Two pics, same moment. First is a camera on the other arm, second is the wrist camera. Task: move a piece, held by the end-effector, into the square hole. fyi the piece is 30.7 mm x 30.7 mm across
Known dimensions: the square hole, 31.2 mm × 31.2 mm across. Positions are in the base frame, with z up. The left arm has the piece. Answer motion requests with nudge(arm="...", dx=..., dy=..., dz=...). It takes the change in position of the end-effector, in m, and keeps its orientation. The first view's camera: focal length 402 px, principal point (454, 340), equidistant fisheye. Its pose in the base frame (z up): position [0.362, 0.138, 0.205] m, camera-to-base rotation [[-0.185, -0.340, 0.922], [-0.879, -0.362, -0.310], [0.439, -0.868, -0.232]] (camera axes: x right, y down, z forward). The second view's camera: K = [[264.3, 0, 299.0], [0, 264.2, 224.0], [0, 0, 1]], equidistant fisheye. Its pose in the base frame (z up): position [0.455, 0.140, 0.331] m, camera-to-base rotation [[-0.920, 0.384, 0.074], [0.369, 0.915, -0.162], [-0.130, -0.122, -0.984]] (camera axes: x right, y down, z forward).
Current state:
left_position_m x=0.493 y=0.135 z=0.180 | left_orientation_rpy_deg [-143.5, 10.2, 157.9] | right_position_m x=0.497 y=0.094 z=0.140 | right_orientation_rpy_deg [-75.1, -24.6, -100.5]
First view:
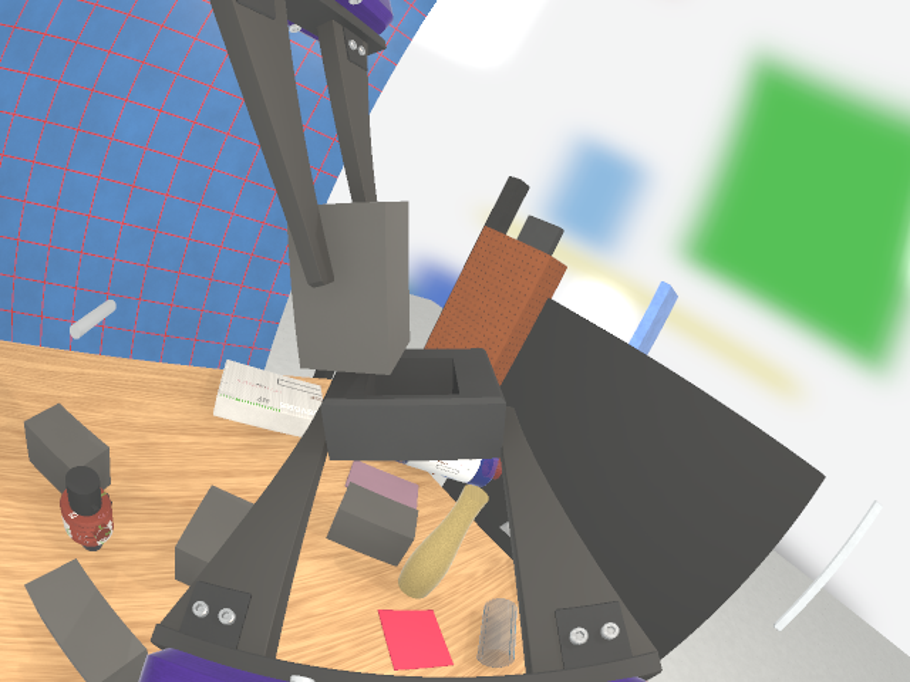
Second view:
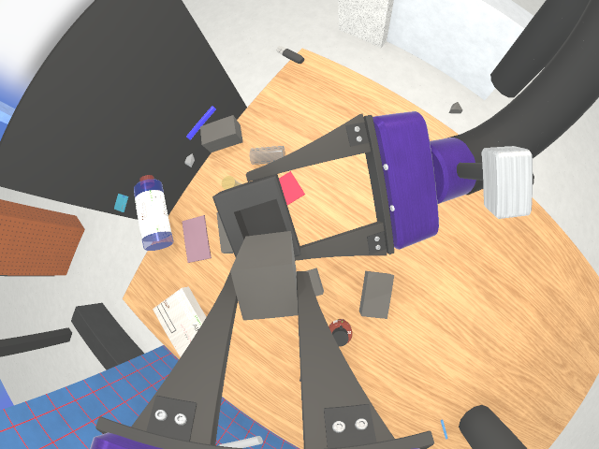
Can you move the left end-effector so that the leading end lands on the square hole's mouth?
nudge(arm="left", dx=-0.001, dy=-0.021, dz=0.000)
